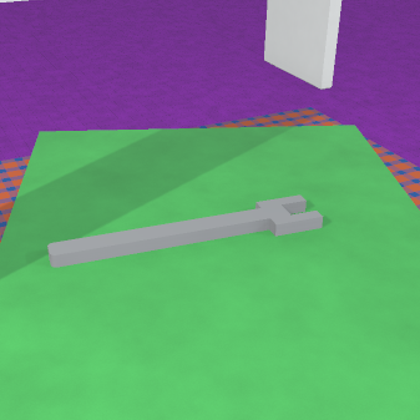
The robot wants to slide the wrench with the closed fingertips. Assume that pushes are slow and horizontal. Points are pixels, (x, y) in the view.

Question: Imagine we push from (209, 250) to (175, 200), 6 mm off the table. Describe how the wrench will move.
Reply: It slides, and turns clockwise by about 30° (seen from above).
